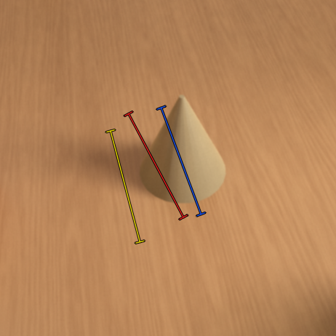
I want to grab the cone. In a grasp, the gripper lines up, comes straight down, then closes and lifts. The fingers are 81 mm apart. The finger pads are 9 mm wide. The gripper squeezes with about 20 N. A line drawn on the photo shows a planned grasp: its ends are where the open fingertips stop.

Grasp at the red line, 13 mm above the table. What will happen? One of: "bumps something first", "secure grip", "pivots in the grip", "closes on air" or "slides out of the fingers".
slides out of the fingers
